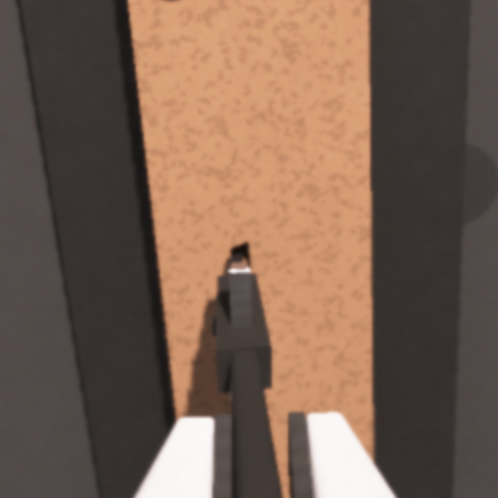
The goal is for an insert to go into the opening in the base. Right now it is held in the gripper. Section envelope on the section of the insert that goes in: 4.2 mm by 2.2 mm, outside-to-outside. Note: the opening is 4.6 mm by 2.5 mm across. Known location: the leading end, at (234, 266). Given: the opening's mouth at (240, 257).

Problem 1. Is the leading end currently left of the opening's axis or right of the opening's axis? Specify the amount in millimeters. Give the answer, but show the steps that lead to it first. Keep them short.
Leading end at (234, 266), opening at (240, 257)
Gap along the axis ≈ 0.6 mm
Pushed straight in, it lands at (234, 263)
Its miss has a component of 6.0 px left
Scale that way ≈ 7.69 px/mm
Offset = 6.0 / 7.69 = 0.8 mm
Answer: 0.8 mm left
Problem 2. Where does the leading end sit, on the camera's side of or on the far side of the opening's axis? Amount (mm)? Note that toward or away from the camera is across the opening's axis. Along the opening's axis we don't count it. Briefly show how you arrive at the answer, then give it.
Leading end at (234, 266), opening at (240, 257)
Gap along the axis ≈ 0.6 mm
Pushed straight in, it lands at (234, 263)
Its miss has a component of 5.1 px away from the camera
Scale that way ≈ 6.27 px/mm
Offset = 5.1 / 6.27 = 0.8 mm
Answer: 0.8 mm to the far side
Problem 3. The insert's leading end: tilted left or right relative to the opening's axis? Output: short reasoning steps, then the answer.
Leading end at (234, 266)
30 mm back along its center line: (252, 451)
If it were straight, that would be at (241, 453)
The difference has a component of 11.5 px right
At about 9.83 px/mm, that's 11.5 / 9.83 = 1.2 mm
Its rear end leans asin(1.2 / 30) = 2° that way, so its leading end points left
Answer: Left
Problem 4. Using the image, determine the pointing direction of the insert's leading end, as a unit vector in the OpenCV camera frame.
[-0.08, -0.40, 0.91]
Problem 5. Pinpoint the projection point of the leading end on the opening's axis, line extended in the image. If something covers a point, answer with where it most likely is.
(240, 260)
